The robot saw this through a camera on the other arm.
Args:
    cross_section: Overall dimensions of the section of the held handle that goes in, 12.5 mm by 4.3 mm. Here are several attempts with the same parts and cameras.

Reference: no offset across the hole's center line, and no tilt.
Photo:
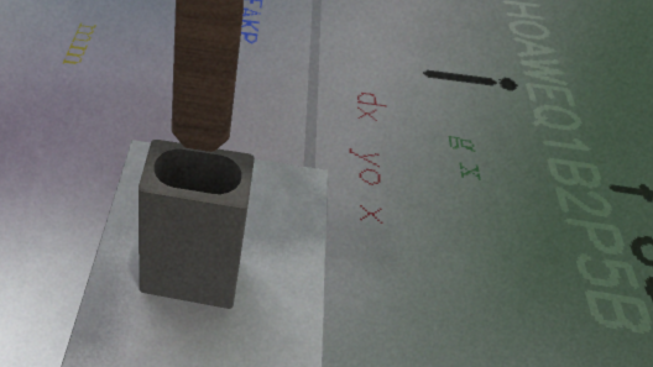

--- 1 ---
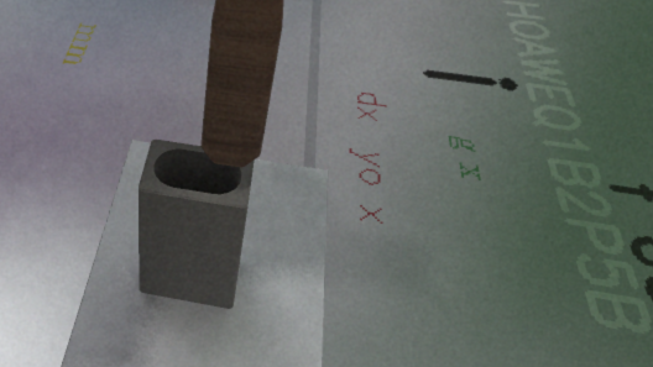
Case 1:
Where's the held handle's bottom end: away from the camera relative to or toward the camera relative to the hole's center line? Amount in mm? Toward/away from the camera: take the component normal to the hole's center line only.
3.3 mm toward

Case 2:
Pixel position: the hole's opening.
[197, 171]

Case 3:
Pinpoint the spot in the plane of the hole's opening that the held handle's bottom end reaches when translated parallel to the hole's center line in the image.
[226, 185]

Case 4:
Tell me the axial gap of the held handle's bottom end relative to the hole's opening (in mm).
8.1

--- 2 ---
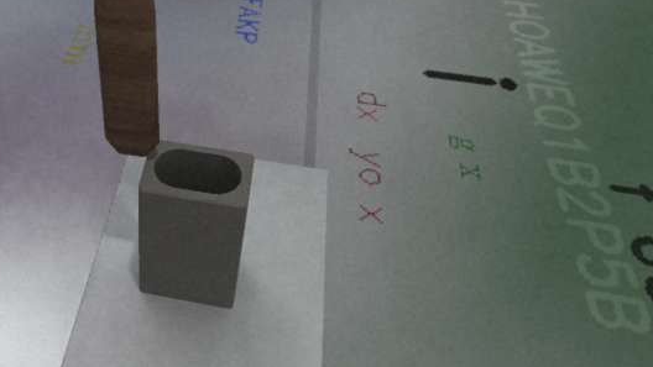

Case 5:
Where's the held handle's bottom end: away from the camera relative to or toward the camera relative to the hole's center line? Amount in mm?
4.5 mm away

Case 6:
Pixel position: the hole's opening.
[197, 171]

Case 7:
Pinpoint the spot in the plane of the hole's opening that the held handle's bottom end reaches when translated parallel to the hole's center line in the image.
[133, 153]

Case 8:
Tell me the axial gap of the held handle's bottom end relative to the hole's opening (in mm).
0.8

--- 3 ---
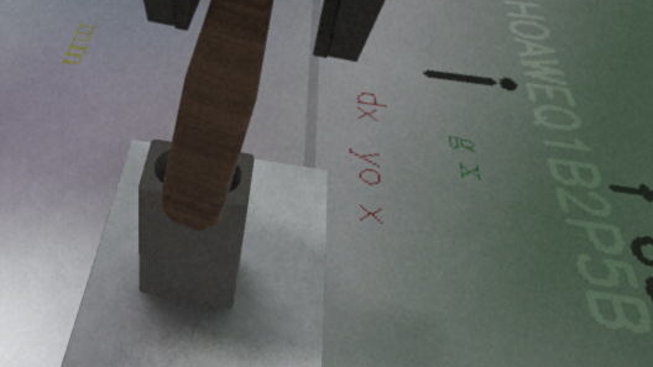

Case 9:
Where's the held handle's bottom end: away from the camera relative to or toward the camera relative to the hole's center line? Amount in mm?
17.4 mm toward

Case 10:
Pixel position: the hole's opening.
[197, 171]

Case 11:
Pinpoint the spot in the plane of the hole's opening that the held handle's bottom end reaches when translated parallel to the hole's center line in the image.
[186, 235]

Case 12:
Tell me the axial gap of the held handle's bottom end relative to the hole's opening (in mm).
4.5

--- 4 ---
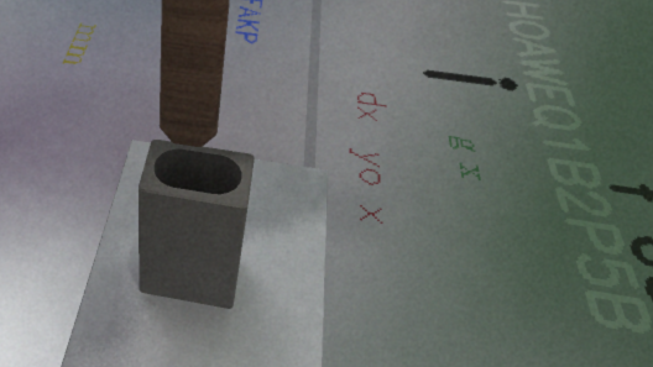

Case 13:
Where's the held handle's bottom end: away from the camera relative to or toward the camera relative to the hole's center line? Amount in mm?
0.9 mm away

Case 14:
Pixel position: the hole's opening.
[197, 171]

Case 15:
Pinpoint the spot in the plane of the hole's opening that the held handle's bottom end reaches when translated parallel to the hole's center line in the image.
[186, 167]

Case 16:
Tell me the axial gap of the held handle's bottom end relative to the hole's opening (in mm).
8.5
